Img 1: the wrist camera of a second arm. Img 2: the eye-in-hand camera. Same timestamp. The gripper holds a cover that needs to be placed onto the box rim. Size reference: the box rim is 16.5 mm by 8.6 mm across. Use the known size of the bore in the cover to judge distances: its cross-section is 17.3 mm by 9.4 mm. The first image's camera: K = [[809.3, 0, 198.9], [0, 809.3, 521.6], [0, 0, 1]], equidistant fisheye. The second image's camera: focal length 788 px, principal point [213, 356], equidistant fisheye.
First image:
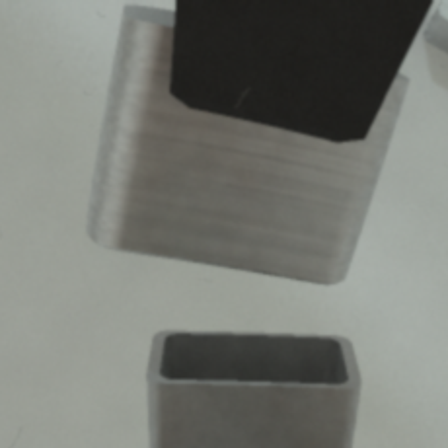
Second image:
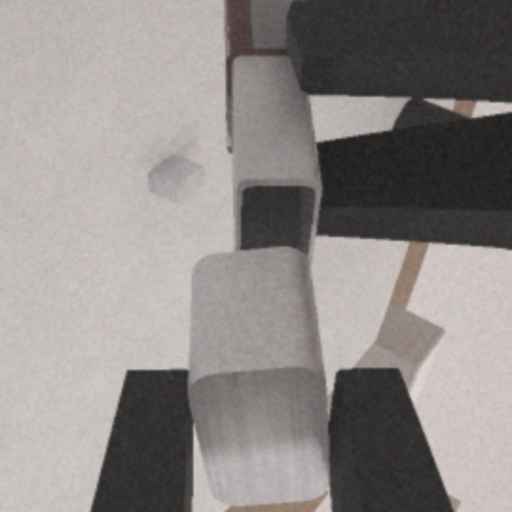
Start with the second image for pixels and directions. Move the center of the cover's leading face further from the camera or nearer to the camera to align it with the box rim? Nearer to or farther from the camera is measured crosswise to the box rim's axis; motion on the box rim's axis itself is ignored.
Nearer

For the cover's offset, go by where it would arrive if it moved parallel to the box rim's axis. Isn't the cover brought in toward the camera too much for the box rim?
No

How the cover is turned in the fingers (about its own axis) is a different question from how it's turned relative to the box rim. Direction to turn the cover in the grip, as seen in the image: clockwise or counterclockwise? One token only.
clockwise

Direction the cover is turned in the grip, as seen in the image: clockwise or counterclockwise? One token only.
counterclockwise

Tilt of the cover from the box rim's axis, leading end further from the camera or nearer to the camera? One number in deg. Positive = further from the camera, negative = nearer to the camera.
12

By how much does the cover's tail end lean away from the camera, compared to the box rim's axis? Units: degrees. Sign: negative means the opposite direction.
-12

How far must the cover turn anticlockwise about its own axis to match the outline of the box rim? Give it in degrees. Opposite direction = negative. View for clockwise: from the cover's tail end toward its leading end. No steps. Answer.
-7

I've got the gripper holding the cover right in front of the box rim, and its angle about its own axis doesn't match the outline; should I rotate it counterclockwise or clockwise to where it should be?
Rotate it 7° clockwise.

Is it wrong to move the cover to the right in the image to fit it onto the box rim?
No

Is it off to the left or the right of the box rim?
left

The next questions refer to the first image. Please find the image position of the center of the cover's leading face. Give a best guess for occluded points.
[214, 238]

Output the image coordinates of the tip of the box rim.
[253, 357]

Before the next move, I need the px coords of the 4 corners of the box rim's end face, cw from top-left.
[153, 330], [350, 336], [364, 389], [144, 382]

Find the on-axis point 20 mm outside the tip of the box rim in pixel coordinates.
[264, 107]

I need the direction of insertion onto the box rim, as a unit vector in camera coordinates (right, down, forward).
[-0.01, 0.75, 0.66]

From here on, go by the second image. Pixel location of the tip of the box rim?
[276, 233]

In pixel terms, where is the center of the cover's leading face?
[258, 322]

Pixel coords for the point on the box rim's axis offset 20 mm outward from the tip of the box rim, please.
[286, 397]

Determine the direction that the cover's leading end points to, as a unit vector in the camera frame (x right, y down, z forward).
[0.00, -0.72, 0.70]

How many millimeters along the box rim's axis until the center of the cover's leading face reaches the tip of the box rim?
9.2 mm

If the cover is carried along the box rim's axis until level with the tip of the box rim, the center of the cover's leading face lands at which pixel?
[255, 253]

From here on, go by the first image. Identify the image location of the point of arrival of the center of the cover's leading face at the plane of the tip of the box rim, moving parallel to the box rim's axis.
[212, 343]

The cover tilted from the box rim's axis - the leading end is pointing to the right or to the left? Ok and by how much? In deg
Left, 12 degrees
